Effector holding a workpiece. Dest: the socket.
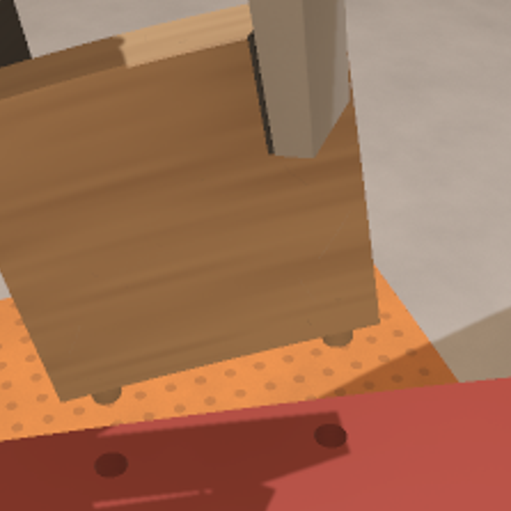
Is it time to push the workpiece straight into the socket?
No. Swing the workpiece's back end 11 deg right and 2 deg away from the camera, pivoting on its leading end. Shift the workpiece 3.3 mm towards the camera. Then guide it straight in.
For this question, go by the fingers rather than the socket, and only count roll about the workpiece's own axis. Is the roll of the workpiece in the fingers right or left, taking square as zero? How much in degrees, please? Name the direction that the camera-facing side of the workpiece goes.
30 deg right
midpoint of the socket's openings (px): (221, 449)
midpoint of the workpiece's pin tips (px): (222, 366)
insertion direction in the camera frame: [-0.06, 0.63, 0.77]
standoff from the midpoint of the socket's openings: 20.2 mm
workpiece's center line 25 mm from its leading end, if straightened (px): (220, 262)
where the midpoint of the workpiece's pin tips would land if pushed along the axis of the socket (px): (224, 437)
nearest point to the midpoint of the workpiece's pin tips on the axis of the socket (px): (220, 378)
